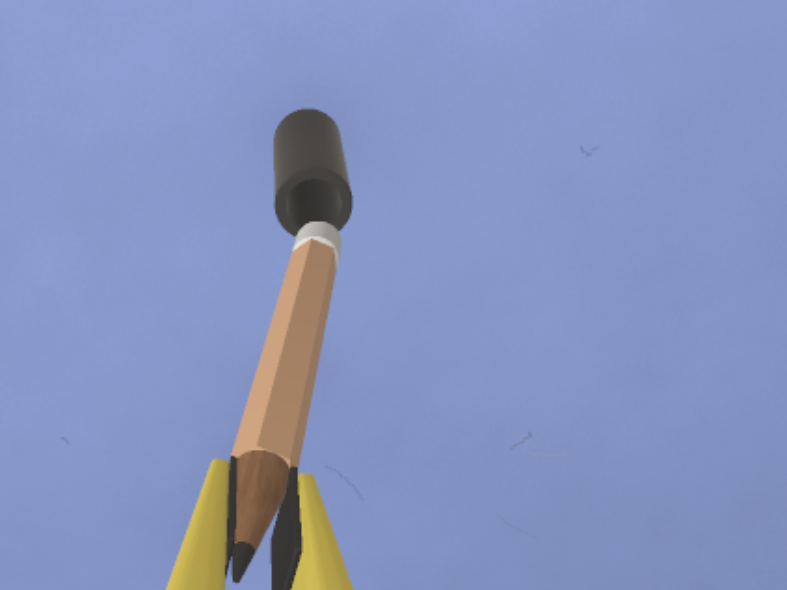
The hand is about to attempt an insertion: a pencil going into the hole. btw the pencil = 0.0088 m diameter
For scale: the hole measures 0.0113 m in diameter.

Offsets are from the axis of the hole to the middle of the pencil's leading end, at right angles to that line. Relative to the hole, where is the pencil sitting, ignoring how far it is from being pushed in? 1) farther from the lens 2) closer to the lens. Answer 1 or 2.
1
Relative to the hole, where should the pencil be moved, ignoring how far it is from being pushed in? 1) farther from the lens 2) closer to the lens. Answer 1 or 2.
2
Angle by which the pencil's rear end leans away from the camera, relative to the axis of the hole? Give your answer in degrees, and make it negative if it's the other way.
-3
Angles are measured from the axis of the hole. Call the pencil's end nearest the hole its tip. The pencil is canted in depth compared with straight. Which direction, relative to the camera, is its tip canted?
Away from the camera
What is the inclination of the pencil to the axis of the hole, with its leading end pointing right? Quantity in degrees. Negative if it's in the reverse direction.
8
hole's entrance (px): (313, 205)
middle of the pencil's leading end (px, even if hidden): (319, 241)
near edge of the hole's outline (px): (310, 179)
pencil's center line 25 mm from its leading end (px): (305, 296)
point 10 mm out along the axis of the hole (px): (315, 225)
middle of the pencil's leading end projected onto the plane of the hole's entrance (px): (315, 209)
